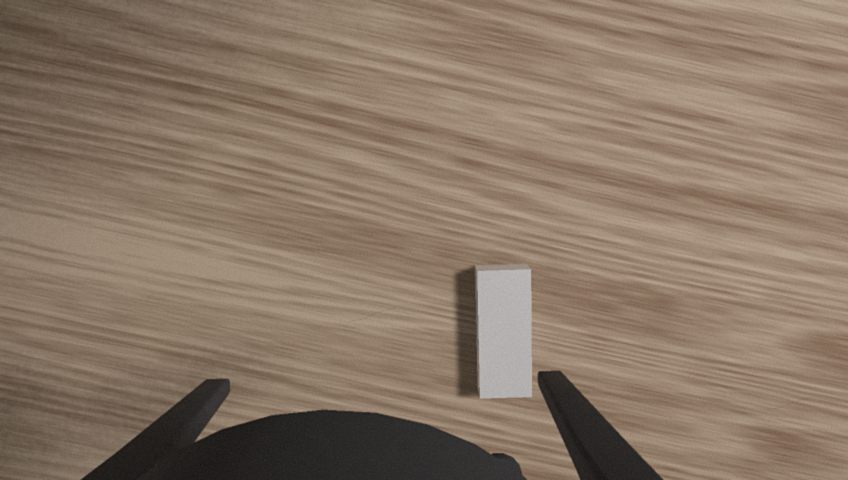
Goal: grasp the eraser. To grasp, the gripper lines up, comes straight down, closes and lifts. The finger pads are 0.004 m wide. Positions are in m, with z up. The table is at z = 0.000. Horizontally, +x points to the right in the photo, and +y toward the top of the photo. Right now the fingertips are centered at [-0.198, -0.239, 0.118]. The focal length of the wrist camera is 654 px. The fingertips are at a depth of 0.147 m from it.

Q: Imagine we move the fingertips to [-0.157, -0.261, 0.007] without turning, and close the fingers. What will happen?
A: It's held firmly, and lifts cleanly.
